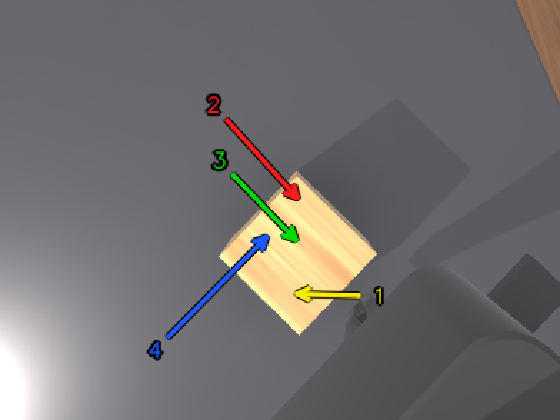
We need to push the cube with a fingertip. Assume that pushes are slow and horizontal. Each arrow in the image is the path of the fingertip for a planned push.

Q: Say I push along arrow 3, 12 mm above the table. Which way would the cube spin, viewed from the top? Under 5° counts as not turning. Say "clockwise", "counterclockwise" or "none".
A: none
